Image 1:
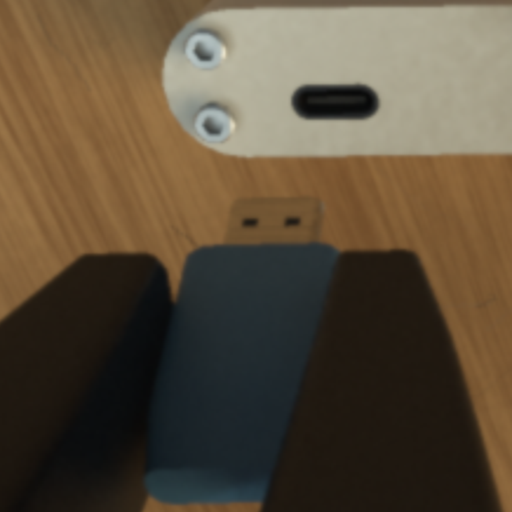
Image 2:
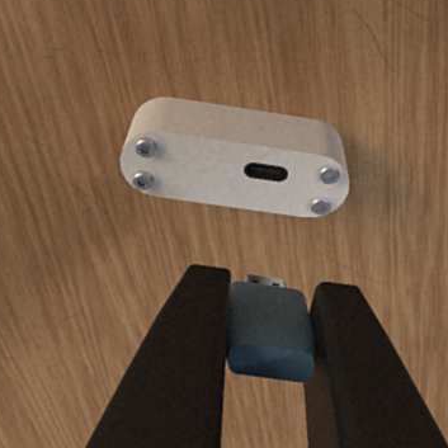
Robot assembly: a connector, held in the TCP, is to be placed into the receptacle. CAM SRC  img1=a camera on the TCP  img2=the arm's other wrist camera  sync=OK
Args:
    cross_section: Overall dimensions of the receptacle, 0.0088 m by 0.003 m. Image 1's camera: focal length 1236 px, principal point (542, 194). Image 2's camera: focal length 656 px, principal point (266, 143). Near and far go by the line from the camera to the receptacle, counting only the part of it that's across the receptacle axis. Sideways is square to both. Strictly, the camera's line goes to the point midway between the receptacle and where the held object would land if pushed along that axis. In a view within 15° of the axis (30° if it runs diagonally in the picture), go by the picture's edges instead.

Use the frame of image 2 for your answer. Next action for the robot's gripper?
Swing the connector's back end 2 deg left and 22 deg farther from the camera, pivoting on its tip. Shift the connector 1 mm closer to the camera. Then guide it straight in.
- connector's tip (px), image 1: (278, 205)
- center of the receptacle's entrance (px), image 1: (335, 102)
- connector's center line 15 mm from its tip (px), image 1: (255, 336)
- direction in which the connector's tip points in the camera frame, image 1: [-0.03, -0.70, 0.72]
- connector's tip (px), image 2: (263, 282)
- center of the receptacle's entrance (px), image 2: (266, 172)
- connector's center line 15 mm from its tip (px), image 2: (267, 319)
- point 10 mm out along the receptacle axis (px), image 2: (265, 198)
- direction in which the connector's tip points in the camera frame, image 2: [-0.04, -0.18, 0.98]
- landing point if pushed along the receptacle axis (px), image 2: (264, 177)
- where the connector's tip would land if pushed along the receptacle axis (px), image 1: (334, 90)
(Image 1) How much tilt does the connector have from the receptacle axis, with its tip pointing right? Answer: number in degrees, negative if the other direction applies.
-11
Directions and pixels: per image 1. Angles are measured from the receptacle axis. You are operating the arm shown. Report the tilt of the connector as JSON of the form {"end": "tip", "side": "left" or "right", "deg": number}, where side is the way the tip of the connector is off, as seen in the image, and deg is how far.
{"end": "tip", "side": "left", "deg": 11}
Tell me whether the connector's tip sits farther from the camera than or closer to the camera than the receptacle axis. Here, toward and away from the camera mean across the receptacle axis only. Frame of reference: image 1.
closer
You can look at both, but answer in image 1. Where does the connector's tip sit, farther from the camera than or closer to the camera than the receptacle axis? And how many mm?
1 mm closer
